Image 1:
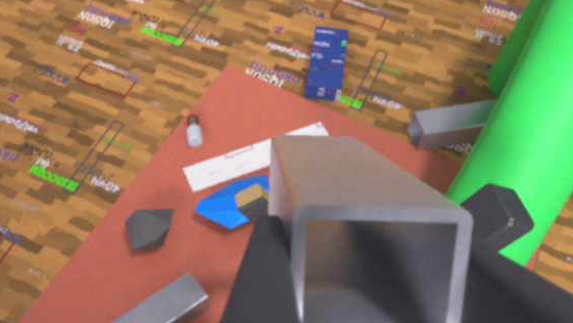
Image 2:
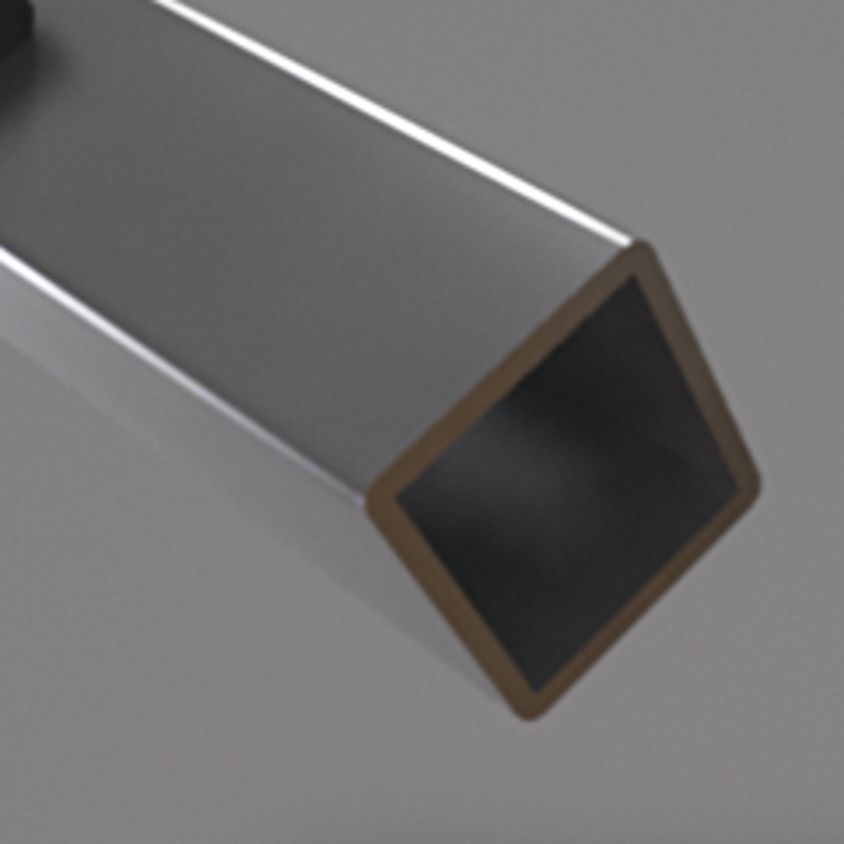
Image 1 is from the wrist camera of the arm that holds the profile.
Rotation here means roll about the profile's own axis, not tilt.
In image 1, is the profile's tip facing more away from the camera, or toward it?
away
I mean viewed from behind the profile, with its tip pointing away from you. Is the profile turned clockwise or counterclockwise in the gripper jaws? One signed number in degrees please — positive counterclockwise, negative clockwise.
0
